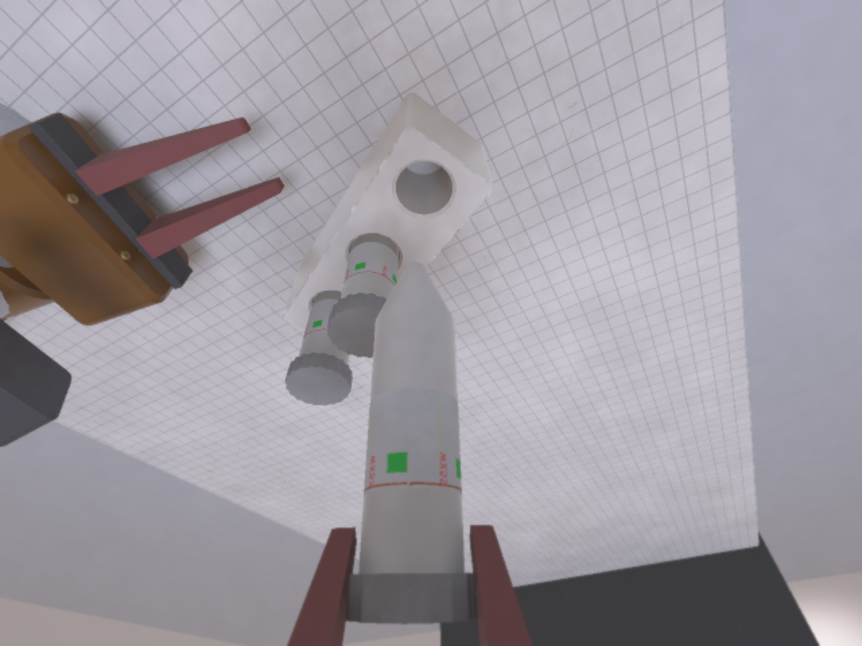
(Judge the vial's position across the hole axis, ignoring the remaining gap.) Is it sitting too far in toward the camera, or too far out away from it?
Too far in toward the camera
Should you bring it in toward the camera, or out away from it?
Out away from it
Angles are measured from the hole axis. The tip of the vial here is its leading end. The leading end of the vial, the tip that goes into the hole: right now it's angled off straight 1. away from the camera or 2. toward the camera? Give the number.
2
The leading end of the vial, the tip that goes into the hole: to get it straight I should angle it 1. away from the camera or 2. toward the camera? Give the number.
1
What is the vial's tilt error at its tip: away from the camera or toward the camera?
The tip is off by 15° toward the camera.
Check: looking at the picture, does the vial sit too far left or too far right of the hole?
Too far left
